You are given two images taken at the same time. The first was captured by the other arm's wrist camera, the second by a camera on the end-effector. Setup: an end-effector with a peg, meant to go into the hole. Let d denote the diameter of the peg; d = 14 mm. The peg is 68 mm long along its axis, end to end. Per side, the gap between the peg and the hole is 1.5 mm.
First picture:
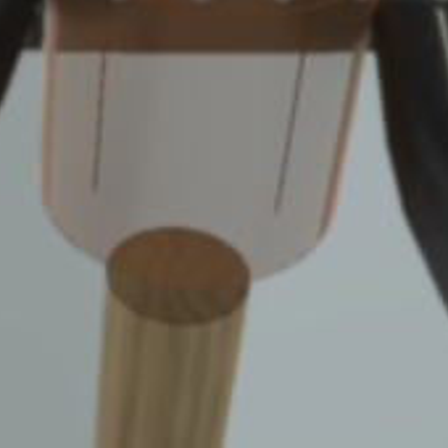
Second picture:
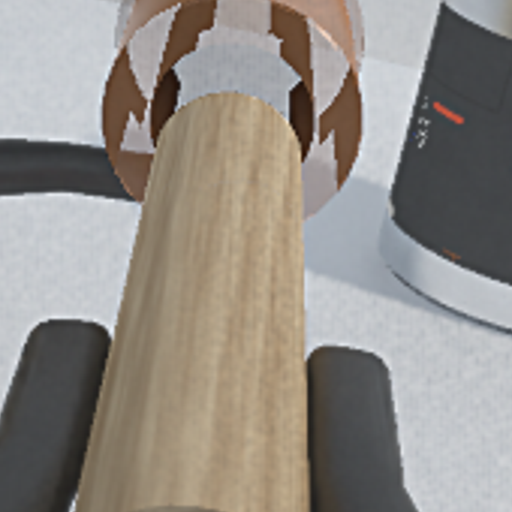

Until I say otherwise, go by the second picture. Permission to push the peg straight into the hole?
Yes. It's lined up and straight, so push it straight in.
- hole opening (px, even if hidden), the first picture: (187, 187)
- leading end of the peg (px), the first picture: (178, 274)
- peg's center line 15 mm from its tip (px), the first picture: (166, 374)
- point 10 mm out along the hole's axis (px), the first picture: (178, 264)
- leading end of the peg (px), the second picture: (227, 161)
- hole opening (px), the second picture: (231, 122)
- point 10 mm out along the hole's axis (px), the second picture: (228, 158)
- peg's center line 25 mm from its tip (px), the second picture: (216, 274)
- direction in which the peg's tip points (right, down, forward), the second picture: [0.05, -0.30, 0.95]
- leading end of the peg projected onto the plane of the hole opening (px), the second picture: (231, 121)
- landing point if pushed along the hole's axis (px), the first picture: (189, 187)
